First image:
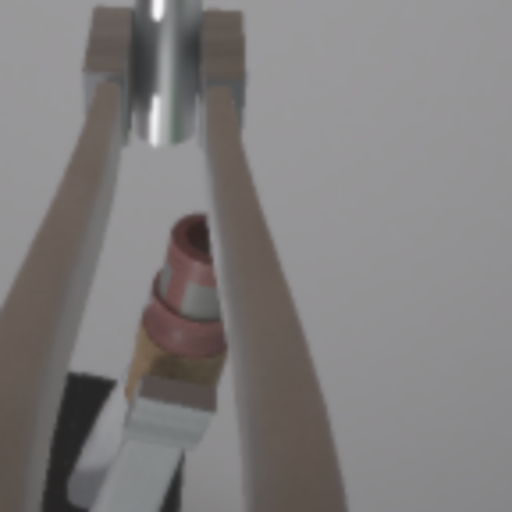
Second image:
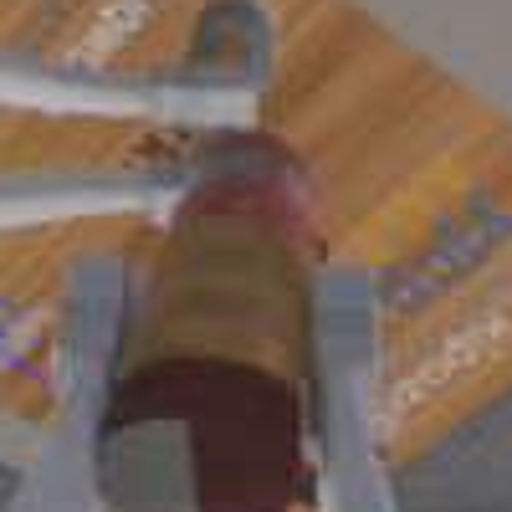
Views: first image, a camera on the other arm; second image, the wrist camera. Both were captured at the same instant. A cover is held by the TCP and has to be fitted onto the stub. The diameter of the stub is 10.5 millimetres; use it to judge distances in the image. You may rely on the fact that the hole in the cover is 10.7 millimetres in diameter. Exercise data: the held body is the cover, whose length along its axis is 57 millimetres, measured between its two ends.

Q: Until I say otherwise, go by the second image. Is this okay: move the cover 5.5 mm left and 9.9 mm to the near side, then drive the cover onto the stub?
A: No. That move goes the wrong way. Tilt the cover's rear end 4° right and 9° to the near side, pivoting on its leading end. Shift the cover 5.5 mm left and 9.9 mm to the far side. Then slide it straight on.
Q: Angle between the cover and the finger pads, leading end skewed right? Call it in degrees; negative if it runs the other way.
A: 4
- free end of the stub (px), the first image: (164, 126)
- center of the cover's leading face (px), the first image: (213, 237)
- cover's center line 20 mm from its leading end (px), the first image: (192, 310)
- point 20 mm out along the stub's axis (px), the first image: (161, 215)
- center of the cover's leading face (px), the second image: (252, 183)
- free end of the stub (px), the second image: (215, 169)
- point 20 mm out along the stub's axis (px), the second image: (209, 218)
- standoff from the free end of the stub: 30.3 mm
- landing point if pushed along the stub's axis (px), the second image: (255, 113)
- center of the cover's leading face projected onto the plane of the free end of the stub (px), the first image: (223, 109)
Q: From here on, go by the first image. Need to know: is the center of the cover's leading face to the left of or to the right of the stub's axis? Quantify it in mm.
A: 9.7 mm right
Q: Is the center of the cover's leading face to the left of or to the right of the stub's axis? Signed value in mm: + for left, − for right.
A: -9.7
